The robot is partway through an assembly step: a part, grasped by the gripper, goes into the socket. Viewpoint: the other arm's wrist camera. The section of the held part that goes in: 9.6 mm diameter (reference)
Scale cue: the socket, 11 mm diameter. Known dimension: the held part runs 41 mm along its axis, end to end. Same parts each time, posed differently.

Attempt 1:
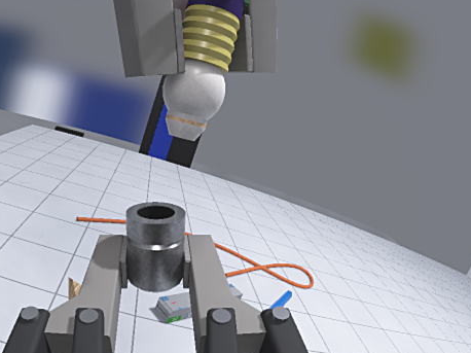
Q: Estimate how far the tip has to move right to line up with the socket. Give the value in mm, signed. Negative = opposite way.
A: -6
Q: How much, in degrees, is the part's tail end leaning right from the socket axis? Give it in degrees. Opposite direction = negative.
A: +13
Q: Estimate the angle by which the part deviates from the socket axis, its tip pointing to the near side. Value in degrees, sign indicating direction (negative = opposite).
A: +6
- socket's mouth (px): (155, 212)
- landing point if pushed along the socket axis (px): (178, 232)

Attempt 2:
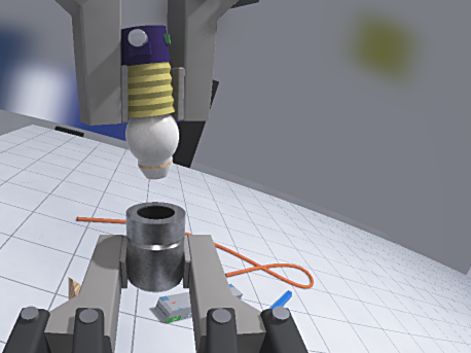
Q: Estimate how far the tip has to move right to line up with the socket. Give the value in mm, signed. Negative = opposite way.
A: 0
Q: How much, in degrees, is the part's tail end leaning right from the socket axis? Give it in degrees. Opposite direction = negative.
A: -6
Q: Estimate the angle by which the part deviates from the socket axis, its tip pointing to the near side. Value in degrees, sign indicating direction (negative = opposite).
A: -3
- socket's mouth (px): (155, 212)
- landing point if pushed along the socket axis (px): (156, 213)

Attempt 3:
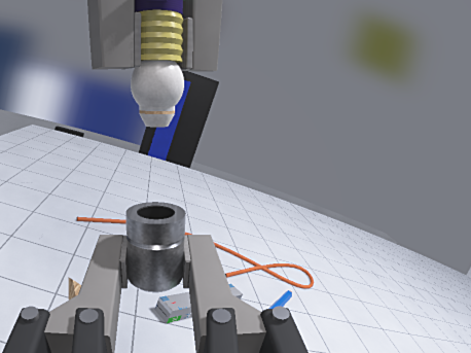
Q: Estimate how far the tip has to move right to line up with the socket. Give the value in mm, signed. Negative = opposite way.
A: 0
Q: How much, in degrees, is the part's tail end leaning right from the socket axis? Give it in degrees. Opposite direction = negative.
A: 0
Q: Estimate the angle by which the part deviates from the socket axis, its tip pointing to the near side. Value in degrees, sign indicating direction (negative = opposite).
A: 0
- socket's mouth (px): (155, 212)
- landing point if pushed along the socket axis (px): (155, 212)

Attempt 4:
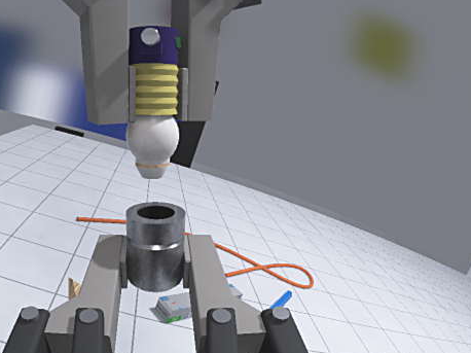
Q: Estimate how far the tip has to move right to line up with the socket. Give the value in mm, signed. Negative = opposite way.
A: +1
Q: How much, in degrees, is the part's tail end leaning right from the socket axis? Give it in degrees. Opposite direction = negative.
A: 0
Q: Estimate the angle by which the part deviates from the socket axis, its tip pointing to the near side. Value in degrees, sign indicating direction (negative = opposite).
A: 0
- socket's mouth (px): (155, 212)
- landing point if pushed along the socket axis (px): (151, 213)
